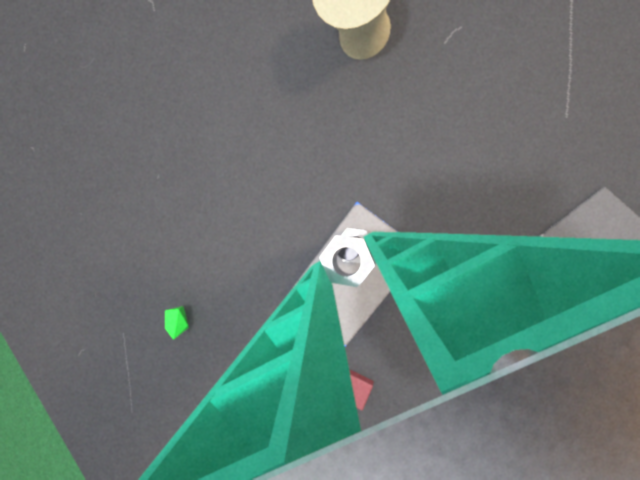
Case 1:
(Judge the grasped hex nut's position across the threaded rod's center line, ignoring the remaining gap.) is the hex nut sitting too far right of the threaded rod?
yes

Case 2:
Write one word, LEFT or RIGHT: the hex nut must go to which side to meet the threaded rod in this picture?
LEFT

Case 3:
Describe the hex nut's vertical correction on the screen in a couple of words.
Move it up

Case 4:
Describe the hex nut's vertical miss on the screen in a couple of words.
Too far down
